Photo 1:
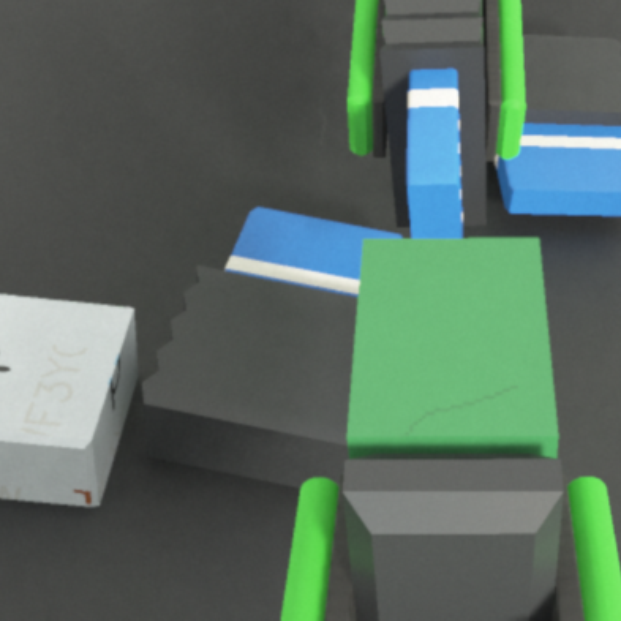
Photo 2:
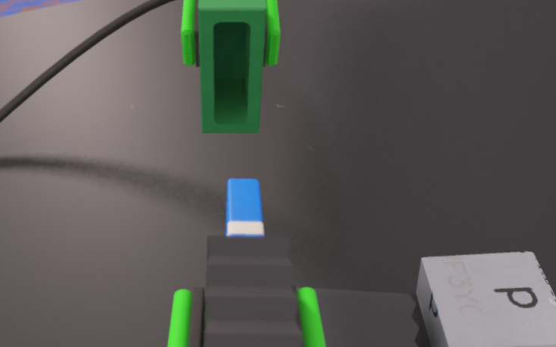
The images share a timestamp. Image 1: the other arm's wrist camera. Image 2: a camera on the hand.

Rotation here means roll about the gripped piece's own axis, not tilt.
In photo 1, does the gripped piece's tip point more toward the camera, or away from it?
toward
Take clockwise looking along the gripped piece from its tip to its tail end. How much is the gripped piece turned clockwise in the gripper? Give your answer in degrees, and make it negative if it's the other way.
-3.8
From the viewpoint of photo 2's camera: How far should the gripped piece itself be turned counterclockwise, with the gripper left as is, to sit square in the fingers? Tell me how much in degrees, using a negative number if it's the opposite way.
3.8
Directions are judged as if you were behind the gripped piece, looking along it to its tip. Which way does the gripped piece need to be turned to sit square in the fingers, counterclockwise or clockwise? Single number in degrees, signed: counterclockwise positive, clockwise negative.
3.8
